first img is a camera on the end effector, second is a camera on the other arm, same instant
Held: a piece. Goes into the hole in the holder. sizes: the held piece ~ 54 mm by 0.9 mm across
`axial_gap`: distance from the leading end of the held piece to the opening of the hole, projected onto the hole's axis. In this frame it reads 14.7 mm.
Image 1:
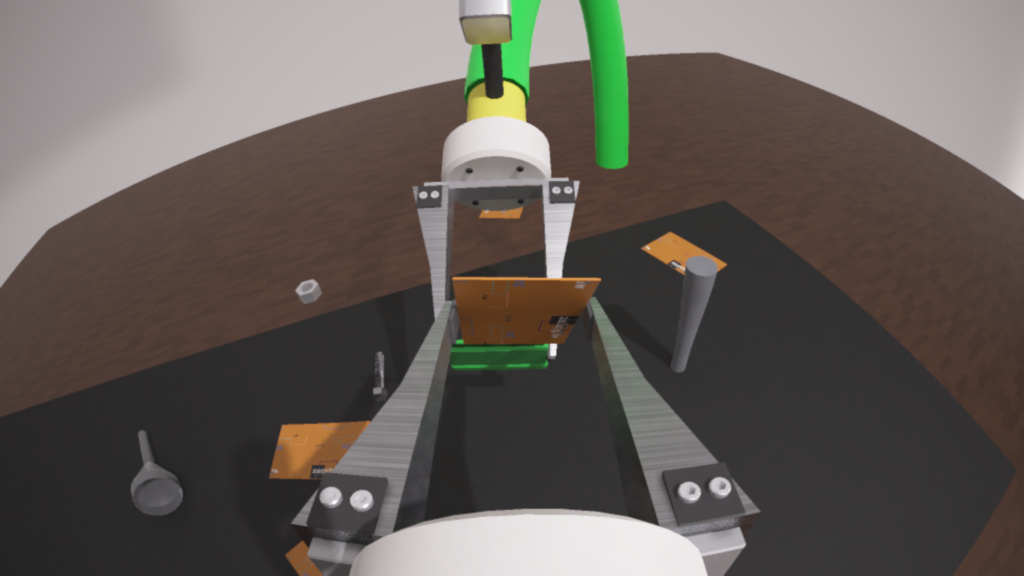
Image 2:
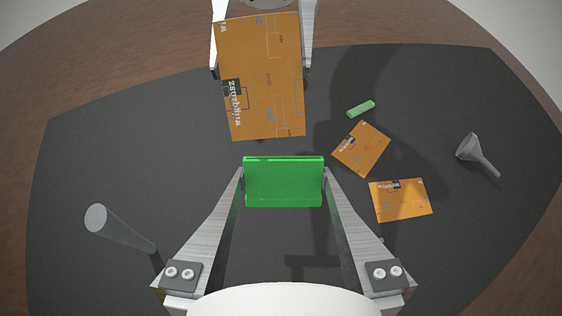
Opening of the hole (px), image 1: (495, 344)
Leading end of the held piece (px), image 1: (513, 343)
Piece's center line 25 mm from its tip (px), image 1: (516, 329)
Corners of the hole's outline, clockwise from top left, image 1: (449, 343), (542, 342), (543, 345), (448, 347)
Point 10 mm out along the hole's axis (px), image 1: (494, 340)
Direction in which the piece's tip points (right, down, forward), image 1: [-0.06, 0.40, 0.91]
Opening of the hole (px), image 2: (283, 158)
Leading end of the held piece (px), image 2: (268, 138)
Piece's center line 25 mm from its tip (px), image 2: (264, 105)
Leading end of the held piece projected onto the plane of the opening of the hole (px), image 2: (269, 155)
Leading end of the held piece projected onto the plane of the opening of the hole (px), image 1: (514, 350)
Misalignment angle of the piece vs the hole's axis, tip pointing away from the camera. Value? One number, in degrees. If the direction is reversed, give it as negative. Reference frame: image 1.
1
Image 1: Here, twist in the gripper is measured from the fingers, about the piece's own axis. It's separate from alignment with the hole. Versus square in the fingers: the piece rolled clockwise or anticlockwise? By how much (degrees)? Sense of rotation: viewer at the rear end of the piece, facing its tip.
0 degrees
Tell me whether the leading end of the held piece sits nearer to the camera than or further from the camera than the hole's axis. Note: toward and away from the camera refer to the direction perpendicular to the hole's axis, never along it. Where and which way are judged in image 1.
Nearer
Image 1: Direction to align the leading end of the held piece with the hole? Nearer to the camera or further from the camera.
Further
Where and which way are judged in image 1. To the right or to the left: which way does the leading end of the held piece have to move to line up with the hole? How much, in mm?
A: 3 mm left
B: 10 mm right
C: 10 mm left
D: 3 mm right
C
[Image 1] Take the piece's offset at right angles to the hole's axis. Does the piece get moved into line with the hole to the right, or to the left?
left
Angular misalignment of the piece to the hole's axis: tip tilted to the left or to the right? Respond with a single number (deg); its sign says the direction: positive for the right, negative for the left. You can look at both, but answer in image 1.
-5
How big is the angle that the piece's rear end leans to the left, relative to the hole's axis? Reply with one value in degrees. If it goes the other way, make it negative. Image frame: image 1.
-5
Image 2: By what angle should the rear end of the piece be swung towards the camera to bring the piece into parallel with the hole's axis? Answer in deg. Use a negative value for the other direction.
0
